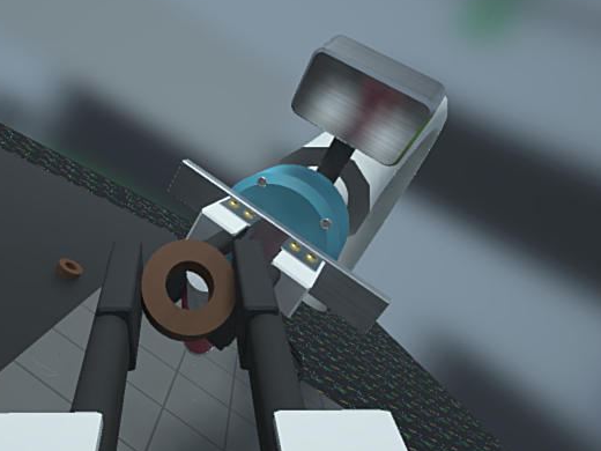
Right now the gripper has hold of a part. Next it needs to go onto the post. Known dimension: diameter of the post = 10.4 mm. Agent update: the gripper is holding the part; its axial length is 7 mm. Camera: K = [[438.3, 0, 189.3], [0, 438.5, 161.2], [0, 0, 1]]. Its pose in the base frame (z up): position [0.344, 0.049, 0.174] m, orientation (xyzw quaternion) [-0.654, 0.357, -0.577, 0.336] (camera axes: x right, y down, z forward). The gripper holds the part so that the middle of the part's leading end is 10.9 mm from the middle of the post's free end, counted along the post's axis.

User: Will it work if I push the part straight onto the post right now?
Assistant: No. Tilt the part's back end 8 deg left, pivoting on its leading end. Shift the part 4.9 mm right and 9.0 mm farther from the camera. Then guide it straight on.

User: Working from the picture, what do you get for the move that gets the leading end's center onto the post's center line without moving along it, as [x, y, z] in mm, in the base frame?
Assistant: [5.6, -0.7, 8.6]

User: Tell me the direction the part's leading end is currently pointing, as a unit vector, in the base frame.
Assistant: [0.77, -0.14, -0.62]

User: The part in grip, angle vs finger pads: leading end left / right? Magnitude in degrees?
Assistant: 8 deg left

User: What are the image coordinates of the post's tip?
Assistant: (206, 272)

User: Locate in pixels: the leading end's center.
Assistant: (185, 293)

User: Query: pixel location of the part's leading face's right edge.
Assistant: (230, 298)

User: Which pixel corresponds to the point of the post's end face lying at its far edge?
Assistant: (207, 253)

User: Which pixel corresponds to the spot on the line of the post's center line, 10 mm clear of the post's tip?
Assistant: (207, 259)

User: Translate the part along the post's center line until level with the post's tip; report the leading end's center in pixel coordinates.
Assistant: (185, 305)

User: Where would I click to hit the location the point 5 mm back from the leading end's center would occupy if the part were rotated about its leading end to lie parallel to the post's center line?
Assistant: (185, 287)

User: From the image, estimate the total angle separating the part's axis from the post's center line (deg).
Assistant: 8
